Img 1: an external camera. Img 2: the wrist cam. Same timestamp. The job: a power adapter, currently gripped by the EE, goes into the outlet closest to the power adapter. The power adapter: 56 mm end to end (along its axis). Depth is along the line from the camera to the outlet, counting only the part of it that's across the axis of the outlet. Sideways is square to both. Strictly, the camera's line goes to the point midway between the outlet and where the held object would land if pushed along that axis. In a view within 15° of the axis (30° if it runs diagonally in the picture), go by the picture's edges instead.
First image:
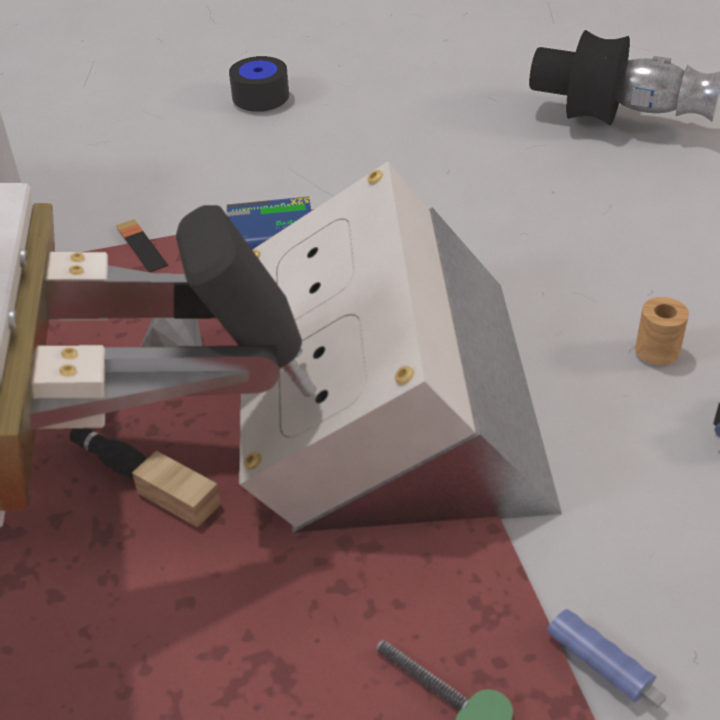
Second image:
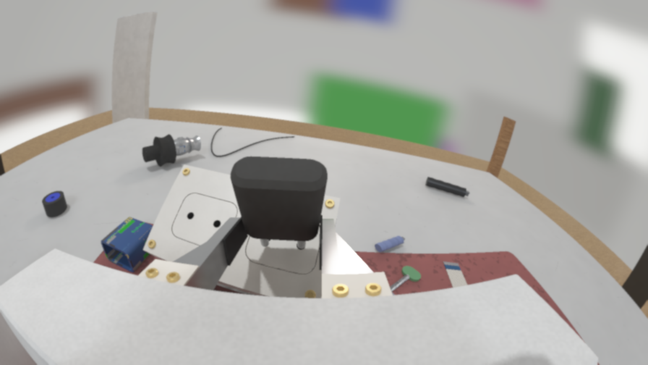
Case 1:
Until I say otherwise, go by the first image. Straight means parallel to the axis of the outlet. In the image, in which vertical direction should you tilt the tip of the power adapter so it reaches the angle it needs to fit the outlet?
Up

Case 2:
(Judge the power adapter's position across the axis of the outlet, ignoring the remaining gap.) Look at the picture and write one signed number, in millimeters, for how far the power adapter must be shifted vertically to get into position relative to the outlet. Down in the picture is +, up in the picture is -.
-3.0 mm

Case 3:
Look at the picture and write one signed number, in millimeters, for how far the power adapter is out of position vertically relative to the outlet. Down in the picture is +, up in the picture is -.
+3.0 mm

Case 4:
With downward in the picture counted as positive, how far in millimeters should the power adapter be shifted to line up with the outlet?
-3.0 mm

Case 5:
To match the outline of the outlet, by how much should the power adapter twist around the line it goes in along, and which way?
Clockwise, 11.8°.

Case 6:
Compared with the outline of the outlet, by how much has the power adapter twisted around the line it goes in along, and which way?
Anticlockwise, 11.8°.

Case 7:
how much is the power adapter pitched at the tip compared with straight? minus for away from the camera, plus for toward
-4.5°

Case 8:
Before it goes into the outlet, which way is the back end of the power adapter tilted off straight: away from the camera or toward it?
The back end is tilted 4.5° toward the camera.
